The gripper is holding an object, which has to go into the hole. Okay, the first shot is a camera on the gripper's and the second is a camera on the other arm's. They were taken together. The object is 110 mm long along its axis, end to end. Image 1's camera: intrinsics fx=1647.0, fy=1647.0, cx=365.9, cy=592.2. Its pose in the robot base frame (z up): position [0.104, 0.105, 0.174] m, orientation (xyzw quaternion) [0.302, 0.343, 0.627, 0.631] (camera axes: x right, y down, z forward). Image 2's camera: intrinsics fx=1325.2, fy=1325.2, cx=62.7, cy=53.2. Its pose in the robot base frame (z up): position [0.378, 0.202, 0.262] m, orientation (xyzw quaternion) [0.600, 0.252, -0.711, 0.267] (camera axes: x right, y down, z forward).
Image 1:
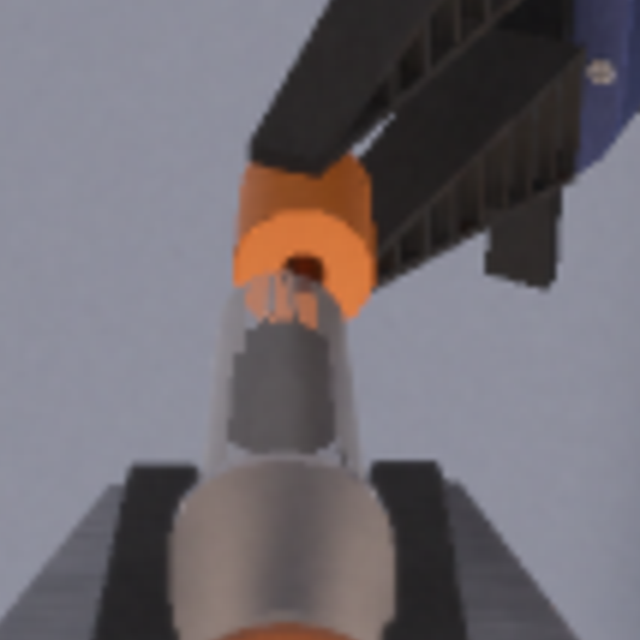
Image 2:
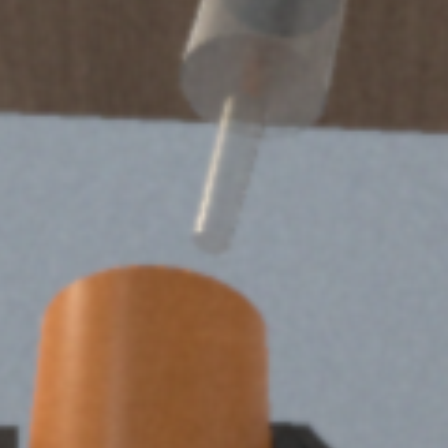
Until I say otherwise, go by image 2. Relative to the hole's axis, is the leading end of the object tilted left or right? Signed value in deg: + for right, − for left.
-12
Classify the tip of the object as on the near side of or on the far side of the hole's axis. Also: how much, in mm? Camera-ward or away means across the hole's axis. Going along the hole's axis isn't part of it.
Far side, 2.7 mm
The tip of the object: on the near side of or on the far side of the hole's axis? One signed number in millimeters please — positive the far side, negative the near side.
2.7
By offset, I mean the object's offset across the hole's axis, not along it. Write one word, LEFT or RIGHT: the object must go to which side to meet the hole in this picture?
LEFT
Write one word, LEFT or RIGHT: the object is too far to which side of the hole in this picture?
RIGHT
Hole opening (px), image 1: [303, 273]
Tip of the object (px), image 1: [281, 283]
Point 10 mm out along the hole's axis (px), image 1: [302, 310]
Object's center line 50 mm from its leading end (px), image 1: [282, 428]
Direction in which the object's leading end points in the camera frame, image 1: [-0.05, -0.46, 0.89]
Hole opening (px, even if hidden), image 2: [154, 331]
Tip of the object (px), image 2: [211, 243]
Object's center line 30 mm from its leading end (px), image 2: [267, 29]
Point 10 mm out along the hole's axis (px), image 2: [157, 240]
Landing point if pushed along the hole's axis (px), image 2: [211, 352]
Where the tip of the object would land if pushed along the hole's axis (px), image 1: [283, 240]
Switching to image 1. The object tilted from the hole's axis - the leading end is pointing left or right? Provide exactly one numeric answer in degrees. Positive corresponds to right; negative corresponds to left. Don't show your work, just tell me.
-1
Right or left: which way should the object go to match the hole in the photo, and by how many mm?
Right, 2.8 mm
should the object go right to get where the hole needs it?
yes
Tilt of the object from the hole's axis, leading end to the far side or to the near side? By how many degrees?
Far side, 12°
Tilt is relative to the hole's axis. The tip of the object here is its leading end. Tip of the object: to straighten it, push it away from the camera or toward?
Toward
